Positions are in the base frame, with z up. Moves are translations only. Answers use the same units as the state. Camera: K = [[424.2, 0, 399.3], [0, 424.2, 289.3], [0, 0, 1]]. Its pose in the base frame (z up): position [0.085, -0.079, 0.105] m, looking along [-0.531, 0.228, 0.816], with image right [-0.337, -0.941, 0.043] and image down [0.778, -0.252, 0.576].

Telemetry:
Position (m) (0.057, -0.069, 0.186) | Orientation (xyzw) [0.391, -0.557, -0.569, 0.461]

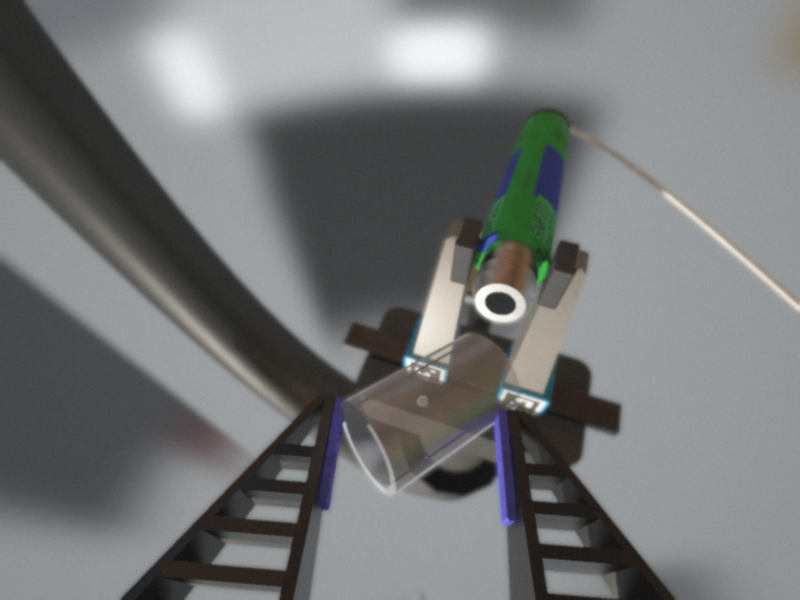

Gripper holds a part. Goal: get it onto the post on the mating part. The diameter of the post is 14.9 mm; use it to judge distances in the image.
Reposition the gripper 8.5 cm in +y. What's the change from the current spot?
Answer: (0.000, 0.085, 0.000)
